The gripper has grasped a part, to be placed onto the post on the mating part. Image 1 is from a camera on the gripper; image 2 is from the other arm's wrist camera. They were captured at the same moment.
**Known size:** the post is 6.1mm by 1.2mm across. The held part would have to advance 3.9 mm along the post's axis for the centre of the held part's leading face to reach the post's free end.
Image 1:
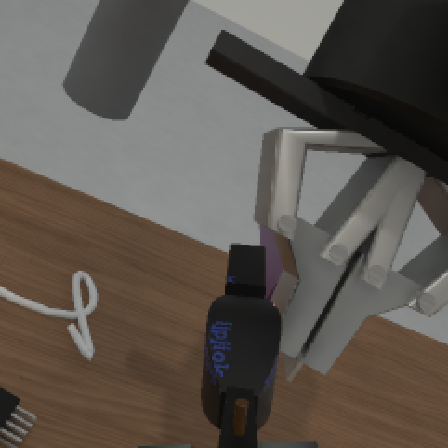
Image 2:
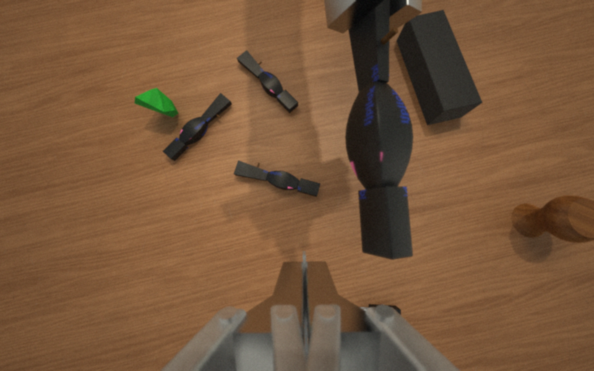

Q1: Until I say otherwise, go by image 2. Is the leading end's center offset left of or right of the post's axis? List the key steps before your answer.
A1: Leading end at x=386, y=254, post at x=304, y=252
Gap along the axis ≈ 3.9 mm
Pushed straight on, it lands at x=386, y=267
Its miss has a component of 81.0 px right
Scale that way ≈ 2.86 px/mm
Offset = 81.0 / 2.86 = 28.3 mm
Final answer: Right
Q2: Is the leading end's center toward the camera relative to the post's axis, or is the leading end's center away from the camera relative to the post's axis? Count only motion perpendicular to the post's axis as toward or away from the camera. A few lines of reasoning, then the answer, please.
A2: Image 2: leading end at x=386, y=254, post at x=304, y=252
Image 1: leading end at x=245, y=269, post at x=294, y=372
Let g be the gap along the axis, d the offset away from image 2's camera, and s the offset to the right in image 2
s ≈ 28.3 mm
In image 2 it looks -0.9 mm out along the axis: 0.97 g + 0.24 d - 0.04 s = -0.9
In image 1 it looks -8.6 mm across the axis (right is positive): -0.73 d - 0.69 s = -8.6
Solving: g = 3.9 mm, d = -15.0 mm
Final answer: Toward
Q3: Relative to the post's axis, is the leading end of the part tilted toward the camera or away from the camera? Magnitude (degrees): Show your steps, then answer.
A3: Leading end at x=386, y=254
50 mm back along its center line: x=374, y=102
If it were straight, that would be at x=380, y=97
The difference has a component of 4.3 px away from the camera
At about 1.29 px/mm, that's 4.3 / 1.29 = 3.3 mm
Its tail end leans asin(3.3 / 50) = 4° that way, so its leading end points toward the camera
Final answer: Toward, 4 deg
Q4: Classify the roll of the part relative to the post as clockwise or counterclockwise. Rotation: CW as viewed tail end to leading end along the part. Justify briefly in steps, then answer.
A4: Across its leading end, its midline runs from x=375, y=256 to x=396, y=253
Matched to the post, that would run from x=372, y=255 to x=399, y=254
So it's rolled about 25° counterclockwise
Final answer: Counterclockwise
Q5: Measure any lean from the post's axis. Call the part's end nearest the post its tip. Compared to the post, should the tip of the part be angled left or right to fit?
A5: Left.
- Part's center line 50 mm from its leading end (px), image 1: x=238, y=394
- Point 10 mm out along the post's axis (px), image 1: x=297, y=392
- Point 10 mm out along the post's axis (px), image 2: x=303, y=227
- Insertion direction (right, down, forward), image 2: [0.02, 1.00, -0.03]
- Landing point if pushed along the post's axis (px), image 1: x=245, y=264
